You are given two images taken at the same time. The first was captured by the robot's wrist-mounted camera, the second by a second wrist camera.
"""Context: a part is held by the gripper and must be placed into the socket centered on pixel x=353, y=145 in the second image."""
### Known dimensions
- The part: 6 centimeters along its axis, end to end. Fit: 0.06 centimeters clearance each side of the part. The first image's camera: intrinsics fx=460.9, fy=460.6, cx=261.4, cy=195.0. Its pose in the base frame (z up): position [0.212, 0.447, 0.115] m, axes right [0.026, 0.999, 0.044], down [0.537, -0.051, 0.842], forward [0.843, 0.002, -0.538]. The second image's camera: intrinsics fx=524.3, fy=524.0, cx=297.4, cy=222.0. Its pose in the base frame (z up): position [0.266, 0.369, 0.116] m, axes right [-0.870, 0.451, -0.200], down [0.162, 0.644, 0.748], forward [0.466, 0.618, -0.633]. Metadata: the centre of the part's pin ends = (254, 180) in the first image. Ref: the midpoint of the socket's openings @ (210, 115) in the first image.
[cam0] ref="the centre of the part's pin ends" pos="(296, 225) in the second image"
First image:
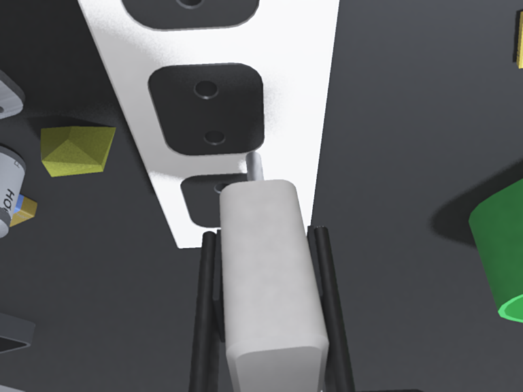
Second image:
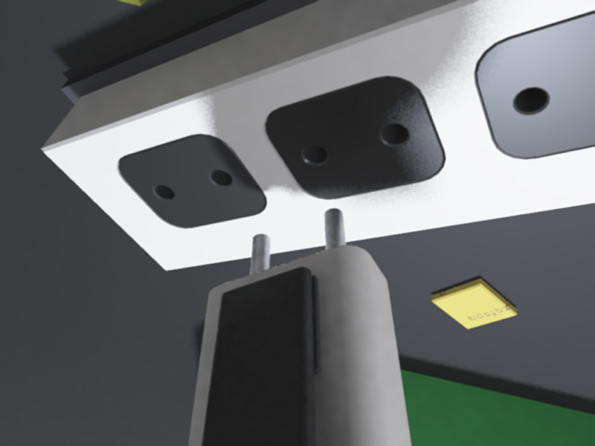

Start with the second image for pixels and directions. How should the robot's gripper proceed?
Swing the part's back end 11° left and 4° away from the camera, pivoting on its tip. Move the part 8.3 mm right and 19.0 mm towards the camera. Then slide it straight in.
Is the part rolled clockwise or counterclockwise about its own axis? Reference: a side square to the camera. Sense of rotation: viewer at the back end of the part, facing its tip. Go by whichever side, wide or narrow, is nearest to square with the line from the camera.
counterclockwise
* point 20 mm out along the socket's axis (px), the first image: (209, 175)
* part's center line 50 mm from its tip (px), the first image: (274, 340)
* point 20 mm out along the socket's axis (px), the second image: (339, 213)
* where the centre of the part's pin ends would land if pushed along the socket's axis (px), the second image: (304, 194)
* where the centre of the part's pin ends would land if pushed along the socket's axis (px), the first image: (253, 153)
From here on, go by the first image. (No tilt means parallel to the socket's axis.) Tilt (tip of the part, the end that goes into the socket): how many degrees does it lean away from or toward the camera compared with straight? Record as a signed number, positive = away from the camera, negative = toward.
12°
